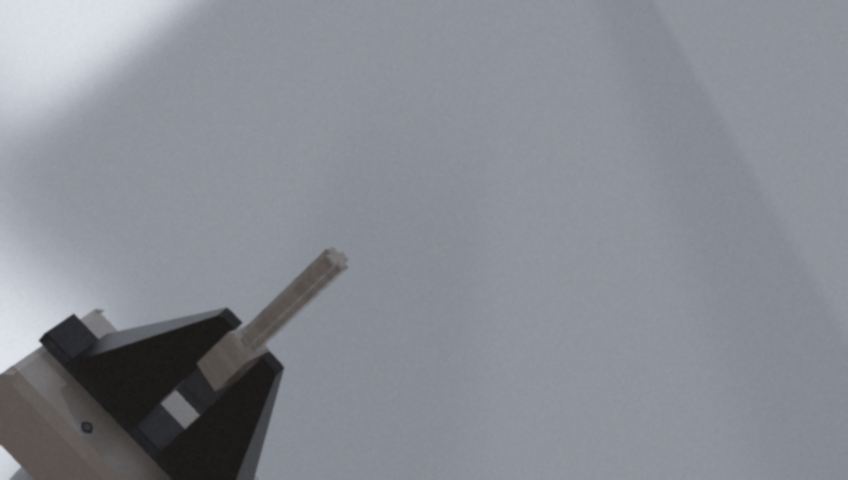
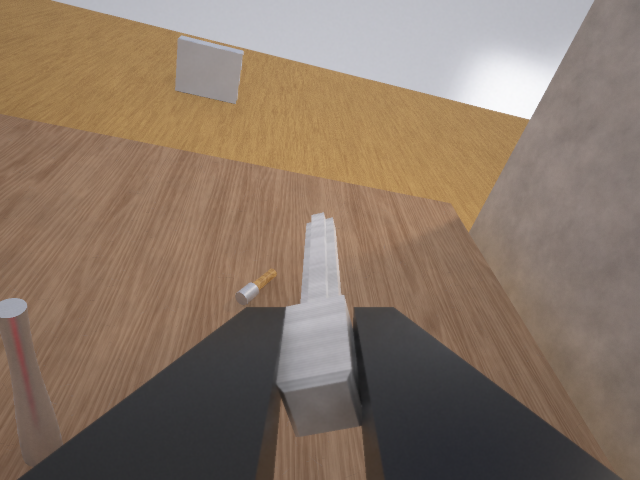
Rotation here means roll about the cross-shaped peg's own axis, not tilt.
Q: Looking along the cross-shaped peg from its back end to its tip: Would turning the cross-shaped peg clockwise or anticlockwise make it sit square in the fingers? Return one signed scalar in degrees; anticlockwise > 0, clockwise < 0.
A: -14
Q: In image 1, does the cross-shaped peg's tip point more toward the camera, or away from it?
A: toward
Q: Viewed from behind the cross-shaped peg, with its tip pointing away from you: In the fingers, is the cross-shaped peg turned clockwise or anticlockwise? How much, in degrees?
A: anticlockwise, 14°
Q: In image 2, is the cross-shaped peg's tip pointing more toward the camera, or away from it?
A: away
